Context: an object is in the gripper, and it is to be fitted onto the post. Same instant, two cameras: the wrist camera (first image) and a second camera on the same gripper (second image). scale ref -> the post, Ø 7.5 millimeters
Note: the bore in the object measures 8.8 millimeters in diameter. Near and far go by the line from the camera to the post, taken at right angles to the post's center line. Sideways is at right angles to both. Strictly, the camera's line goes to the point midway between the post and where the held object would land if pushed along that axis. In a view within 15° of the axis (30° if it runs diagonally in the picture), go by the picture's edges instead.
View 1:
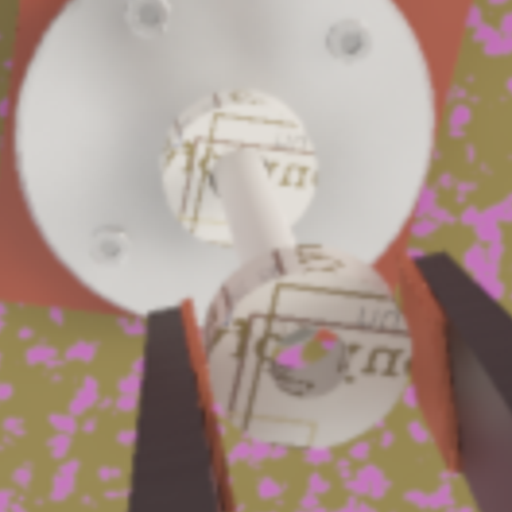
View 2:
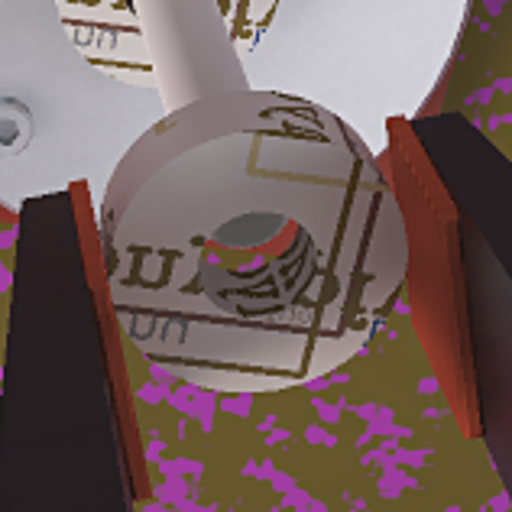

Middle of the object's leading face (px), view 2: x=241, y=219

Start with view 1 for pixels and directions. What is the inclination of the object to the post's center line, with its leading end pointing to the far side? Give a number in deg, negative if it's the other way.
-1

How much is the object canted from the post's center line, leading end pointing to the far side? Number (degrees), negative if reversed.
-1
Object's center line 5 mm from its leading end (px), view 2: x=252, y=251
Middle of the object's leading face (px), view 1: x=299, y=332
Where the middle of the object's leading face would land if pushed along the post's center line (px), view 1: x=296, y=323
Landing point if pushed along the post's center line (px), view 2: x=237, y=206
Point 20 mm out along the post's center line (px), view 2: x=292, y=346
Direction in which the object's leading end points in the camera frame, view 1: [0.00, -0.44, 0.90]

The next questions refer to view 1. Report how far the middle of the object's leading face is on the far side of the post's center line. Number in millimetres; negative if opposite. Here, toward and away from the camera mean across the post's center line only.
1
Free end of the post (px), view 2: x=245, y=210
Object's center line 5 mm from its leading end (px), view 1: x=306, y=353
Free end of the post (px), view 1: x=290, y=320
